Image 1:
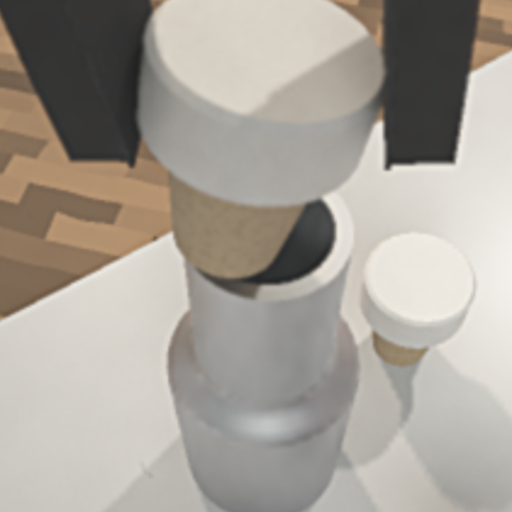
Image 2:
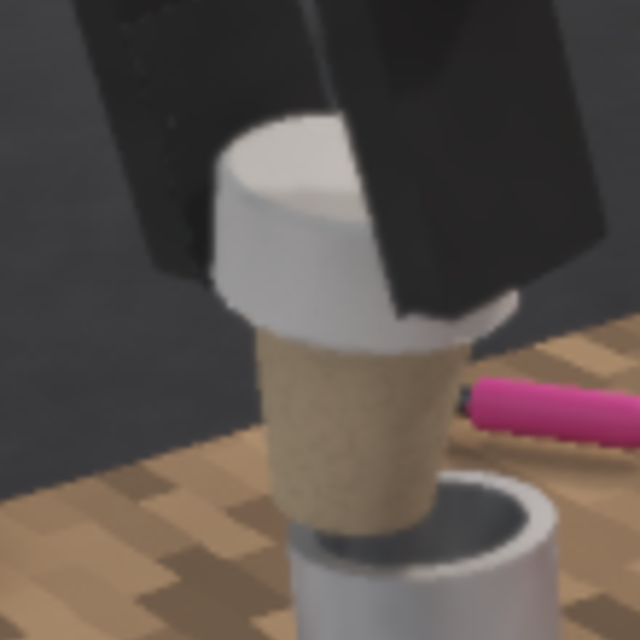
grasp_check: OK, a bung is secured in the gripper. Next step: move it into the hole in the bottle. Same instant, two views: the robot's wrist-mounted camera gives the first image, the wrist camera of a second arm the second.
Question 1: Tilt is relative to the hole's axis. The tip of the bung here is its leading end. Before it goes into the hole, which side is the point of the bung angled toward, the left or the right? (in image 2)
It's angled toward the left.
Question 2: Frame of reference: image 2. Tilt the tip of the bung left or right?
Right
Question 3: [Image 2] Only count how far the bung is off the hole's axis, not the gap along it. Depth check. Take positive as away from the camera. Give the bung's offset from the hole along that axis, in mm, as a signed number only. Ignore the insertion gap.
+2
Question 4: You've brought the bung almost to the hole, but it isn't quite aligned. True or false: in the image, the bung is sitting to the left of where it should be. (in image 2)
True
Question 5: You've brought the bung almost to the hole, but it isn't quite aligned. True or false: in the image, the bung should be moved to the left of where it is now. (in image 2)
False
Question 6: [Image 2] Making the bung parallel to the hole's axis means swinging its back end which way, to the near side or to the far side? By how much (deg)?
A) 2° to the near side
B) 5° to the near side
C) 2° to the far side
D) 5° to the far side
D
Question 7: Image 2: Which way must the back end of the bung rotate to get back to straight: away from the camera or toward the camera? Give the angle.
Away from the camera, 5°
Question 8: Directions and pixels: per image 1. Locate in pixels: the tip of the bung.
(226, 233)
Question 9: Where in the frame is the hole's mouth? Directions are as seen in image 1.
(267, 227)
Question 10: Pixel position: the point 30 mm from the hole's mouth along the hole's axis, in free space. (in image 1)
(274, 77)
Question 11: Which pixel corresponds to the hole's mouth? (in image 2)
(421, 522)
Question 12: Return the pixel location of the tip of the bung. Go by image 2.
(352, 495)
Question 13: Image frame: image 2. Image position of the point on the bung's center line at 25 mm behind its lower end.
(368, 264)
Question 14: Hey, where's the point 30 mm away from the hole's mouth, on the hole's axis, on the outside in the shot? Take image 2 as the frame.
(399, 233)
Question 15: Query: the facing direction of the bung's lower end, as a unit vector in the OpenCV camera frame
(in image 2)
[-0.11, 0.88, 0.45]
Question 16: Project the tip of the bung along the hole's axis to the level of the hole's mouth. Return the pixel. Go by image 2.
(354, 518)
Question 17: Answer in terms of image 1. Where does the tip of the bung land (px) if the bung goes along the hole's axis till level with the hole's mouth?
(226, 243)
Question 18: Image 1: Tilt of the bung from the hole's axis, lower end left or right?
Left
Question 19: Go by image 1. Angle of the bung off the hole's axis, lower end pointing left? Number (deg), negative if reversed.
9
